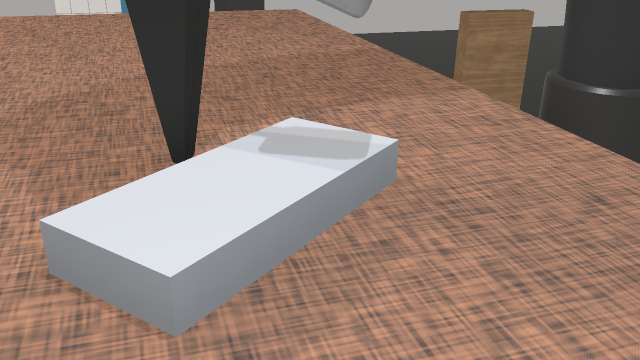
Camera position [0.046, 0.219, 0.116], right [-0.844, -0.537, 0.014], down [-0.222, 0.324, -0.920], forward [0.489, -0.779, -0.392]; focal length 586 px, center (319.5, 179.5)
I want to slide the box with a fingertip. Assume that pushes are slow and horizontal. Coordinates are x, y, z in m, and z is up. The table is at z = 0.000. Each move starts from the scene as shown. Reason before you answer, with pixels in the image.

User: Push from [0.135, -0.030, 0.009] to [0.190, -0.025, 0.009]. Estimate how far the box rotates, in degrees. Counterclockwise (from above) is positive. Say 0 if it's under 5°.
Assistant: Center of mass: [250, 196]
Path: [439, 175] to [334, 155]
Looking along the push, its line passes 0.066 m right of the center of mass.
Pushing on the right turns it counterclockwise.
Answer: 19

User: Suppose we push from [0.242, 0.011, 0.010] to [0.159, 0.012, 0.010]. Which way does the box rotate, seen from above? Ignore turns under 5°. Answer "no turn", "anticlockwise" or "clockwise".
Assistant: Center of mass: [250, 196]
Path: [212, 154] to [352, 192]
Looking along the push, its line passes 0.031 m left of the center of mass.
Pushing on the left turns it clockwise.
Answer: clockwise
